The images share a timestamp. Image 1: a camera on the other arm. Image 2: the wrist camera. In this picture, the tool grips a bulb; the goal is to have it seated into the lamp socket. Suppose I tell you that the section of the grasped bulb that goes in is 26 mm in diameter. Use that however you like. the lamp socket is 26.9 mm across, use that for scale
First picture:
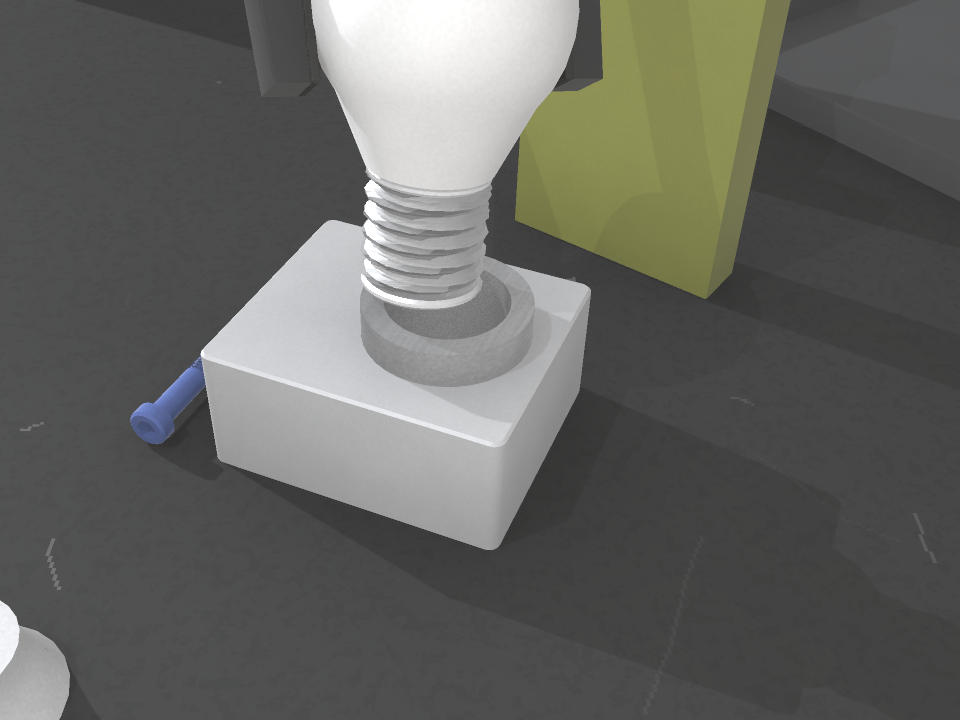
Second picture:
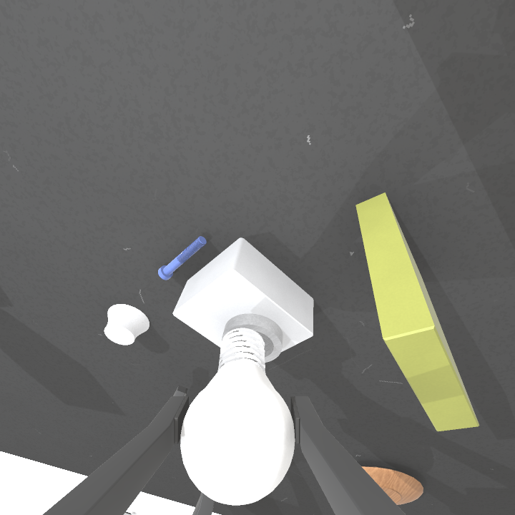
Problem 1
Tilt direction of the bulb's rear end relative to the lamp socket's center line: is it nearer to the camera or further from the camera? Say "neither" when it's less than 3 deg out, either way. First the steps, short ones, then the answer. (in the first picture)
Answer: If it were straight, the bulb would be seen about 54° from end-on
It's seen about 64° from end-on
Its rear end leans 64 - 54 = 10° further from the camera, so its leading end points nearer to the camera
Answer: further
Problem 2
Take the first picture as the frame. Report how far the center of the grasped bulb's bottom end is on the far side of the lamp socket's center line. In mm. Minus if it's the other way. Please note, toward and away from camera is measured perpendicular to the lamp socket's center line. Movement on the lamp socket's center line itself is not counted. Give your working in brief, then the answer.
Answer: The first picture: leading end at (420, 284), lamp socket at (447, 299)
The second picture: leading end at (243, 343), lamp socket at (251, 344)
Let g be the gap along the axis, d the offset away from the first picture's camera, and s the offset to the right in the first picture
s ≈ -5.7 mm
In the first picture it looks 3.1 mm out along the axis: 0.8 g + 0.6 d + 0.01 s = 3.1
In the second picture it looks 0.0 mm out along the axis: 0.8 g - 0.59 d + 0.14 s = 0.0
Solving: g = 2.5 mm, d = 2.0 mm
Answer: 2.0
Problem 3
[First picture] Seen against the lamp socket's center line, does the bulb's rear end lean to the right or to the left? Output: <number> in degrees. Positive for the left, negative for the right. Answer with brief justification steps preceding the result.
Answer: Leading end at (420, 284)
50 mm back along its center line: (440, 43)
If it were straight, that would be at (419, 59)
The difference has a component of 20.4 px to the right
At about 5.45 px/mm, that's 20.4 / 5.45 = 3.7 mm
Its rear end leans asin(3.7 / 50) = 4° that way, so its leading end points to the left
Answer: -4
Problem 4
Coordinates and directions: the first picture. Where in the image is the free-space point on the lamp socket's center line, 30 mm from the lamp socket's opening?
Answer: (449, 174)
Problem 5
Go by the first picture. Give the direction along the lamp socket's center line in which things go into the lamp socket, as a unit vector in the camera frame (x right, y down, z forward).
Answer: [-0.03, 0.77, 0.64]
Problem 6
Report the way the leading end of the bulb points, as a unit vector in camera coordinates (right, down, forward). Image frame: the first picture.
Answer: [-0.10, 0.87, 0.49]
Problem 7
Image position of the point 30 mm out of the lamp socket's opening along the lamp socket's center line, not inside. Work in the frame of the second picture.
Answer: (243, 390)
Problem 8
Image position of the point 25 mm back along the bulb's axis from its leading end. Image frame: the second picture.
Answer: (241, 377)
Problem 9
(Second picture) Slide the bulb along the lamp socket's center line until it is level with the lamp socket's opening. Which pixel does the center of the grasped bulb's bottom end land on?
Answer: (243, 340)
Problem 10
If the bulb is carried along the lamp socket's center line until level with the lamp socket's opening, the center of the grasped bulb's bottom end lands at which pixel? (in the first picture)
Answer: (420, 293)
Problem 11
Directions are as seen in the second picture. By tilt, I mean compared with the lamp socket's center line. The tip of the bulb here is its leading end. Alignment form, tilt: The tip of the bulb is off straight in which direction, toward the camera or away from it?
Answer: The tip is off straight by 9° away from the camera.
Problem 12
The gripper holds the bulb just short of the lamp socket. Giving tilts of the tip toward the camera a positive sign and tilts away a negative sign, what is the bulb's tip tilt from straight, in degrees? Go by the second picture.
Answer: -9°
